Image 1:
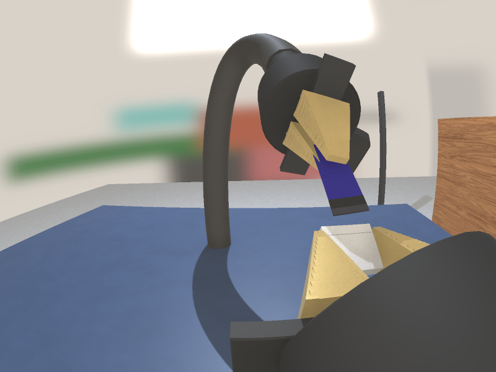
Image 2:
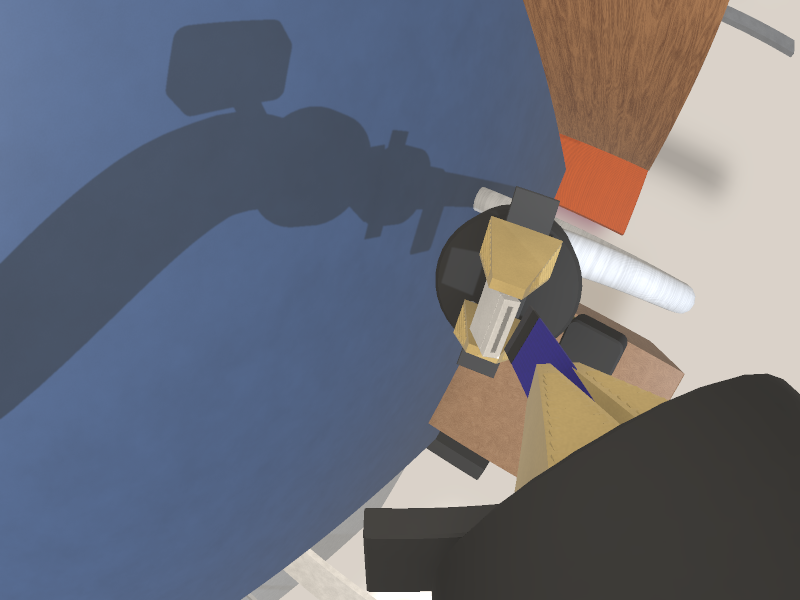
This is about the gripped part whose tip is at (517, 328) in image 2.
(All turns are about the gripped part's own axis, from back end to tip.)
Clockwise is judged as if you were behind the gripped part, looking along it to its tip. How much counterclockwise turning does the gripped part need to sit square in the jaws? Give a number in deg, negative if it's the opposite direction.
+21
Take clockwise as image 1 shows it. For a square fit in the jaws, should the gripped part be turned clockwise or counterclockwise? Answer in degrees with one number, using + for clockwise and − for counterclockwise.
+21
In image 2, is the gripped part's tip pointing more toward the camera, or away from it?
Away
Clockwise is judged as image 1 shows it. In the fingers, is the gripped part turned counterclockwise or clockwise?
Counterclockwise
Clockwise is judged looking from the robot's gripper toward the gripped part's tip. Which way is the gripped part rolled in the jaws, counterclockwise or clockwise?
Clockwise
